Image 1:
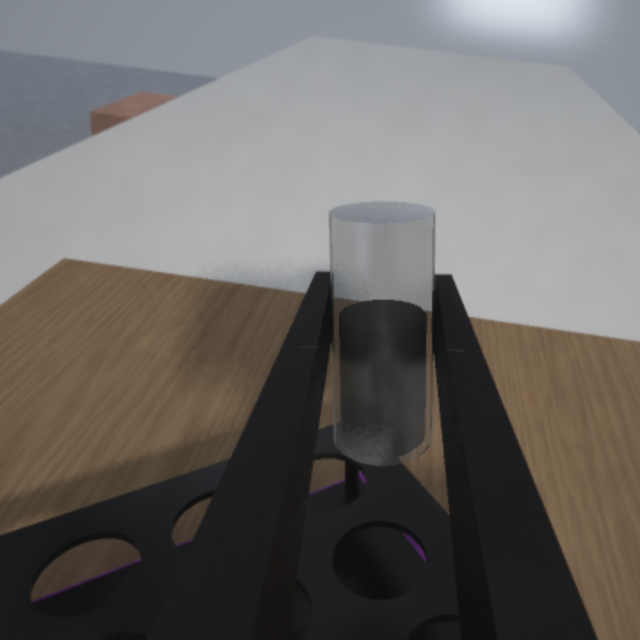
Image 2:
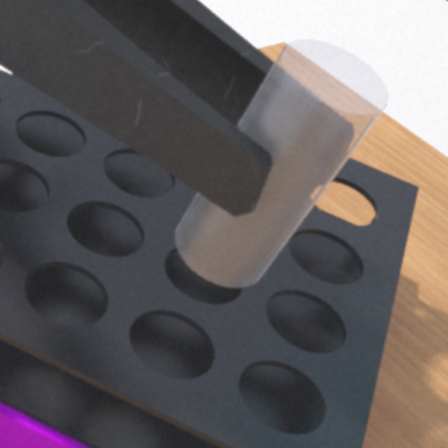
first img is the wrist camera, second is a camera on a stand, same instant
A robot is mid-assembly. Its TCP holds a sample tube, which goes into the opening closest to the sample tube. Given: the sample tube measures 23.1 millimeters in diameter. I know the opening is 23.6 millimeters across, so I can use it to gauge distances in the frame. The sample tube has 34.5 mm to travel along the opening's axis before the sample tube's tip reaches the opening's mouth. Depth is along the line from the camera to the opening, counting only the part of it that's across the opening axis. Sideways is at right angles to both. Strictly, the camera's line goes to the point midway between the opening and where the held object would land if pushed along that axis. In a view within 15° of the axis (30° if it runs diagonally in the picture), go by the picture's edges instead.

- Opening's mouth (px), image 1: [380, 557]
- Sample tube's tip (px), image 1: [383, 438]
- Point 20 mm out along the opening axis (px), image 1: [382, 490]
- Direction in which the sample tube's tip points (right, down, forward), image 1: [0.00, 0.98, 0.19]
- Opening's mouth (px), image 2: [172, 343]
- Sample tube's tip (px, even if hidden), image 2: [218, 253]
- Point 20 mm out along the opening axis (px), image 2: [197, 293]
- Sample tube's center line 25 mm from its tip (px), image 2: [266, 179]
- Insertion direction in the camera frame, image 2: [-0.19, 0.67, 0.72]
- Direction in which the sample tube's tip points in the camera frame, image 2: [-0.25, 0.63, 0.74]
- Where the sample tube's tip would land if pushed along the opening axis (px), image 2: [171, 342]
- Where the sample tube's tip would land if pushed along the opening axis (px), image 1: [379, 558]
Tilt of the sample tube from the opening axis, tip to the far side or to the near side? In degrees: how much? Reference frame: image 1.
Near side, 4.4 degrees
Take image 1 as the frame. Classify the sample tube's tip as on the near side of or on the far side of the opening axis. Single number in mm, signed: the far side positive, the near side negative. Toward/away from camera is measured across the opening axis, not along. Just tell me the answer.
-0.2
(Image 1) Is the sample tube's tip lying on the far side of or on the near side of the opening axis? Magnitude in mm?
Near side, 0.2 mm
